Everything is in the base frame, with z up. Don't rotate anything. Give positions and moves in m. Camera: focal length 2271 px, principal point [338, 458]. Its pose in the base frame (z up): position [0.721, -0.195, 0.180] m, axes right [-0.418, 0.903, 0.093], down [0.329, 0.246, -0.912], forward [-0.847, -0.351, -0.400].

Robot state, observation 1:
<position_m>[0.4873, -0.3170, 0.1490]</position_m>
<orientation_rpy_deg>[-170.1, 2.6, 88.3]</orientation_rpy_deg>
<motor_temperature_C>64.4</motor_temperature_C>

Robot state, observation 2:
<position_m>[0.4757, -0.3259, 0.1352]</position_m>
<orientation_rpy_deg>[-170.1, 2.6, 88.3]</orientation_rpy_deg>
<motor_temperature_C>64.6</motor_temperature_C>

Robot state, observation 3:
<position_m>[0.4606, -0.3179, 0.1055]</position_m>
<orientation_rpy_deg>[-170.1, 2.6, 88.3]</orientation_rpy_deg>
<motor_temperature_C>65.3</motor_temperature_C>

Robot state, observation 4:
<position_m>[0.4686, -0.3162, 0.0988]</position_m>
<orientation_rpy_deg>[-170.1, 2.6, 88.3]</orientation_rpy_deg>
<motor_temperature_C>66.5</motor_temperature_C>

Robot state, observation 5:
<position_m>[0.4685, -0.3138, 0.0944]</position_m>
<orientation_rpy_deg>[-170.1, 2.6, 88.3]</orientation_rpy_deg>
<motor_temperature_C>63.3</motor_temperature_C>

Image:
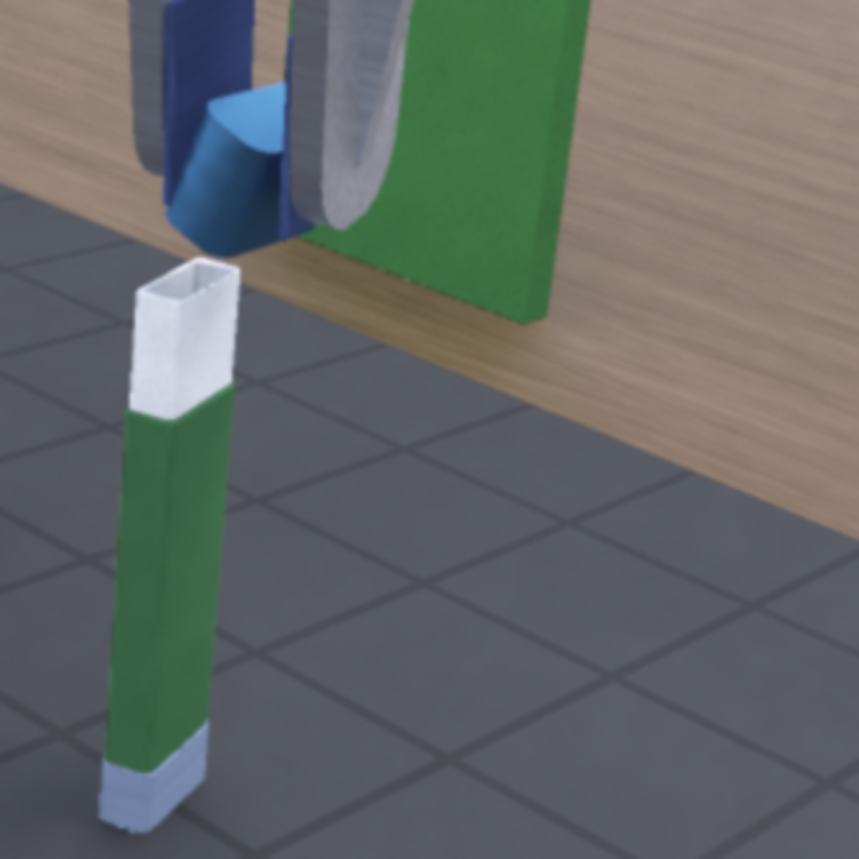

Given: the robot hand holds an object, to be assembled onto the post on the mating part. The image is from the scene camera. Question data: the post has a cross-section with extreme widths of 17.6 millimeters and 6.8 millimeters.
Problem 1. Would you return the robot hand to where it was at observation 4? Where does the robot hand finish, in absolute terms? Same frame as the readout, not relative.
[0.4686, -0.3162, 0.0988]
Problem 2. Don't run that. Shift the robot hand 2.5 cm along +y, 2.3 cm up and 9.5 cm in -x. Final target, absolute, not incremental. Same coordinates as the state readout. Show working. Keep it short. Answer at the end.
Now at [0.4685, -0.3138, 0.0944]
Move by [-0.0950, 0.0250, 0.0230]
x: 0.4685 - 0.0950 = 0.3735
y: -0.3138 + 0.0250 = -0.2888
z: 0.0944 + 0.0230 = 0.1174
Answer: [0.3735, -0.2888, 0.1174]
